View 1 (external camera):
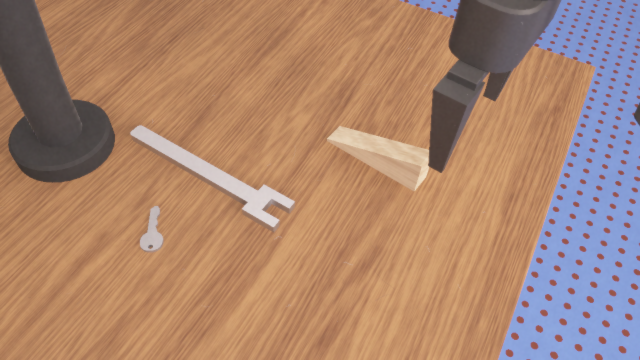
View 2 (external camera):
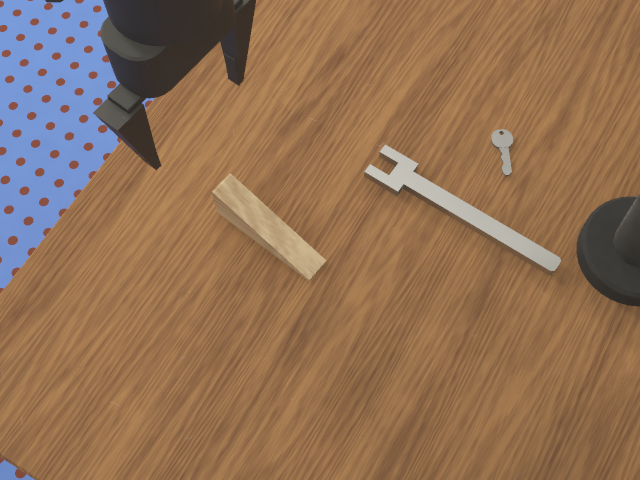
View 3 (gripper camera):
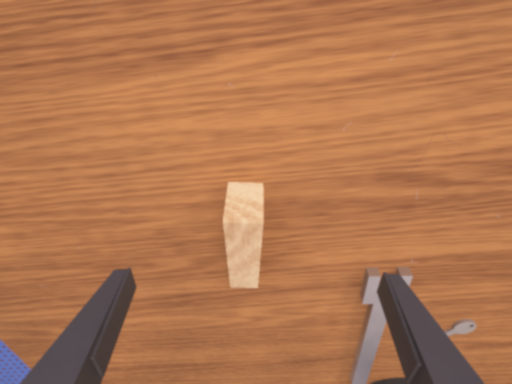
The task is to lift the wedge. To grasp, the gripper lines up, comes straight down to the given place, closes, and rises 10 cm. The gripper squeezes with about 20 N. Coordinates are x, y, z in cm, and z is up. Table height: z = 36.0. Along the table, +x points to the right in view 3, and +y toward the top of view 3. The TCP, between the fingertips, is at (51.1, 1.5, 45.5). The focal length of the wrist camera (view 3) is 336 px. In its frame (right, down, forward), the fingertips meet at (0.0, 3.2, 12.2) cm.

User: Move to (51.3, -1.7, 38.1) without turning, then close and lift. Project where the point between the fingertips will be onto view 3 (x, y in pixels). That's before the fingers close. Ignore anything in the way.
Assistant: (260, 214)

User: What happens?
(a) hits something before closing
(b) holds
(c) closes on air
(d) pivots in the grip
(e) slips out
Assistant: b

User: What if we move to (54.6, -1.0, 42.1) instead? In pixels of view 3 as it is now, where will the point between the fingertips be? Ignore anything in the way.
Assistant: (328, 257)

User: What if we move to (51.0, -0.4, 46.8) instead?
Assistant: (254, 340)

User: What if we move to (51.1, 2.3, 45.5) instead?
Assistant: (256, 264)

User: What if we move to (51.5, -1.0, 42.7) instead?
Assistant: (266, 266)

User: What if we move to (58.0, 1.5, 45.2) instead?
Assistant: (445, 274)

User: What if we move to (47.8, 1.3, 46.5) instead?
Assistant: (161, 304)
